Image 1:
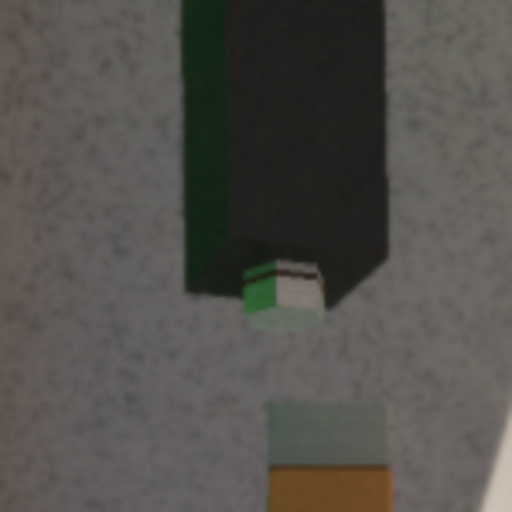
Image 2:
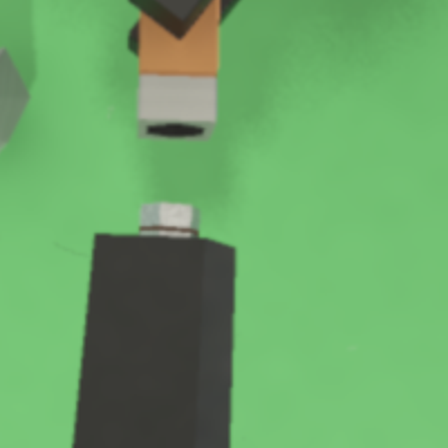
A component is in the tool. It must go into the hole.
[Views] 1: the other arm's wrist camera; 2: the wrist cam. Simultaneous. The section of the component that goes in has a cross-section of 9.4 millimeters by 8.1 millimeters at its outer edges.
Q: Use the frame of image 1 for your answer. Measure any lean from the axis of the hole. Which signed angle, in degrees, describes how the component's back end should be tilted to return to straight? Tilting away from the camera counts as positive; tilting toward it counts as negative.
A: -2°
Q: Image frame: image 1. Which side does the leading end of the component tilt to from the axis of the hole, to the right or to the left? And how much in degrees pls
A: Right, 1°
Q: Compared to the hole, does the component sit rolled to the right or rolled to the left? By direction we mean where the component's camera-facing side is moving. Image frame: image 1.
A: Right
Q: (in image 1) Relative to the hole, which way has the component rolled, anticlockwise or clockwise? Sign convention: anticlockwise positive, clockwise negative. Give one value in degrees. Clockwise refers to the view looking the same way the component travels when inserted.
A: 21
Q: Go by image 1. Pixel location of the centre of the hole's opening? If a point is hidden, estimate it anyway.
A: [328, 415]
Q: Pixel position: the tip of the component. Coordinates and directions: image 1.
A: [284, 320]
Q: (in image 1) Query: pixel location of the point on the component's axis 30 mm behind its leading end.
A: [280, 86]
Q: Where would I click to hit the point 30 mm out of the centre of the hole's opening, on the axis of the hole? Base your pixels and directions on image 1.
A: [326, 160]
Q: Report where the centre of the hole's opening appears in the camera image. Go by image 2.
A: [175, 130]
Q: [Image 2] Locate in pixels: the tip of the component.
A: [171, 206]
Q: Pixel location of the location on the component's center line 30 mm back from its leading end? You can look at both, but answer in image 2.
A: [158, 403]
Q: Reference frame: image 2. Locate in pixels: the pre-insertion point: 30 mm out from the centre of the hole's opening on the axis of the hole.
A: [169, 334]
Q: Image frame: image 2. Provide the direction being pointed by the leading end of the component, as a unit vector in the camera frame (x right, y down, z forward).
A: [0.07, -1.00, 0.03]
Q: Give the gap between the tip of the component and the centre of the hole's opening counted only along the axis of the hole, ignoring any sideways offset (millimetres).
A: 11 mm
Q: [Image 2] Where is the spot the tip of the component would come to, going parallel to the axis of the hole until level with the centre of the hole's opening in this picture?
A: [172, 137]
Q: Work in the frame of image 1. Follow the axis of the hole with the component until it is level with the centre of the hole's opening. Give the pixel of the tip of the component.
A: [283, 415]
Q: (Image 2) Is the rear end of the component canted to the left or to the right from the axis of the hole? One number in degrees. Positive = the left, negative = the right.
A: 2
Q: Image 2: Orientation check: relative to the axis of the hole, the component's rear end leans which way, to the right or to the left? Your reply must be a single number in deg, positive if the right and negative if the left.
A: -2
